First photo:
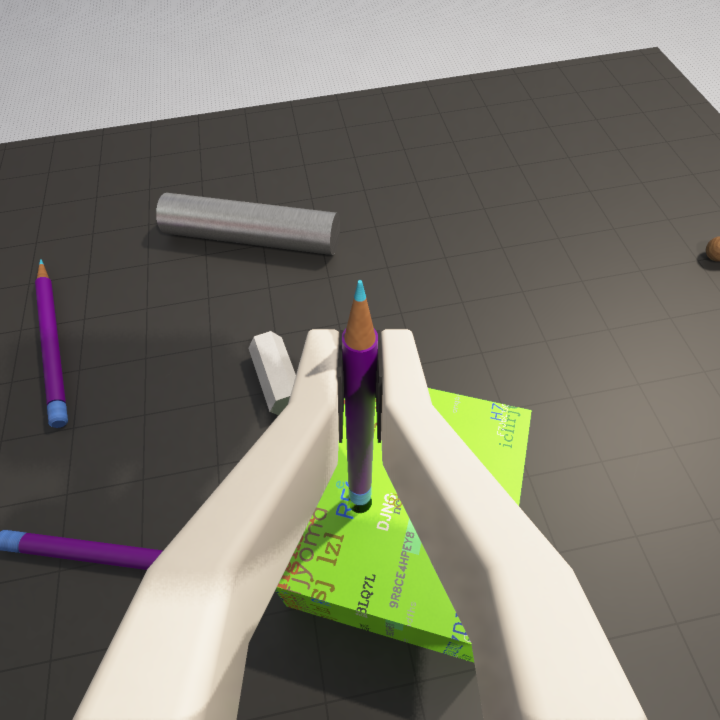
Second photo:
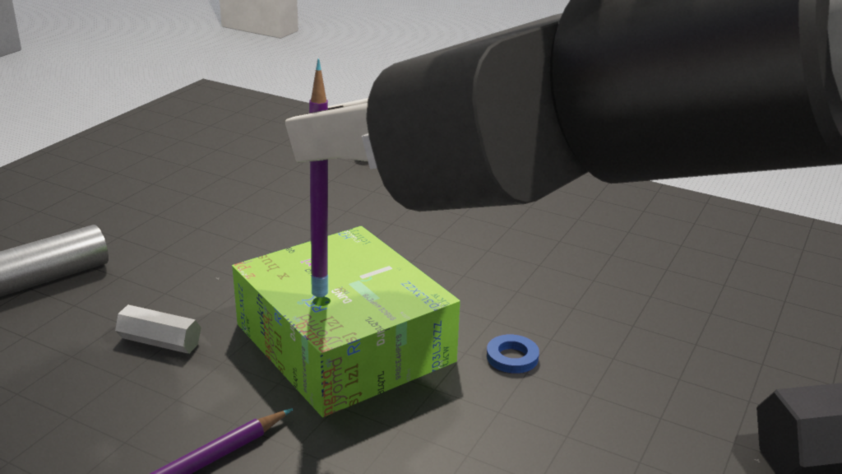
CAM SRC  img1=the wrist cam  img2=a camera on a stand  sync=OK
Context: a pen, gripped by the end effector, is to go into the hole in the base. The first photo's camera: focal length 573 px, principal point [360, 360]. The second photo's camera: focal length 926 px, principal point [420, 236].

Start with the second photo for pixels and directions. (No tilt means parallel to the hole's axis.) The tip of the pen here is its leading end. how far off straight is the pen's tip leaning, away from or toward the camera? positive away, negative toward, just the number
-2°
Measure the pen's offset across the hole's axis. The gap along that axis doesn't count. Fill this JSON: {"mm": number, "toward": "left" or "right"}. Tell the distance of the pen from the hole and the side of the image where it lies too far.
{"mm": 1, "toward": "left"}
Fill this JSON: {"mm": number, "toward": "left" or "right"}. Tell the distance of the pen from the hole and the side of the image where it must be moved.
{"mm": 1, "toward": "right"}
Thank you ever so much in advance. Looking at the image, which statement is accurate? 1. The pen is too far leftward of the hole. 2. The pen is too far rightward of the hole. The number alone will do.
1
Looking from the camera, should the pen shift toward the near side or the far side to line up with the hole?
Near side
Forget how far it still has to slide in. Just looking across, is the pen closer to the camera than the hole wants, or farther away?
farther away
